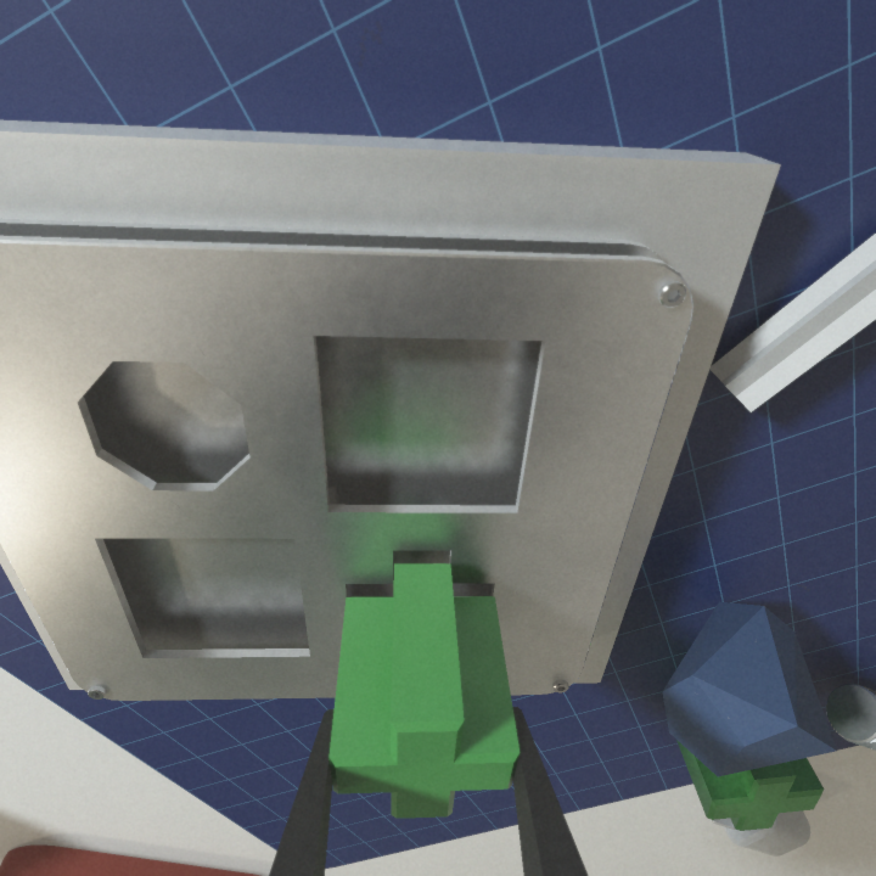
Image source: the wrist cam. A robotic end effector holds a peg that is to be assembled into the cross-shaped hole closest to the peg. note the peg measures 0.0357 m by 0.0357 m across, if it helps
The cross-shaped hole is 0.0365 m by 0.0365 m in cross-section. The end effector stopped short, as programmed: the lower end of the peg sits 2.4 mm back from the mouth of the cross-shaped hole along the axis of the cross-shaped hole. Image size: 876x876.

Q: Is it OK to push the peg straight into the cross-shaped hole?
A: Yes. It's lined up and straight, so slide it straight in.
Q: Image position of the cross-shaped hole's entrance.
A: (420, 602)
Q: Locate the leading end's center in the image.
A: (420, 610)
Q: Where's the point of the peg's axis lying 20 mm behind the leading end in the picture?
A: (422, 684)
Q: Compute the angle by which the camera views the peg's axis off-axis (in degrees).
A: 51
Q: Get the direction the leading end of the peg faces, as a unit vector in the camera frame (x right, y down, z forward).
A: [-0.05, -0.57, 0.82]
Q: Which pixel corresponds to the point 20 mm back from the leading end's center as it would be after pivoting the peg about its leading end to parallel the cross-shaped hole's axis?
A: (421, 685)
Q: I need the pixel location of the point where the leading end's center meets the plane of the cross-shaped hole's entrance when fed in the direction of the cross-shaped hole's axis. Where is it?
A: (420, 602)
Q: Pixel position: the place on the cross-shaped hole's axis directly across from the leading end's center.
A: (420, 609)
